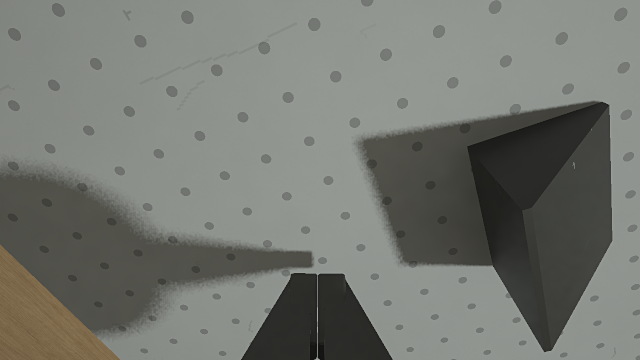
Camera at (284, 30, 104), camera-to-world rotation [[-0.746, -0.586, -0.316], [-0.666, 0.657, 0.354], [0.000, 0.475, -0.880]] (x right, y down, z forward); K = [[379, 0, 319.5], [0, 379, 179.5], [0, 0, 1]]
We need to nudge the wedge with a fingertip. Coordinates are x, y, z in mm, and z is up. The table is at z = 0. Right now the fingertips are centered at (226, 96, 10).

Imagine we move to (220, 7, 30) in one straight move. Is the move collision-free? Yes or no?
No

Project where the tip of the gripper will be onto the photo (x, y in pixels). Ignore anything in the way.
(632, 114)
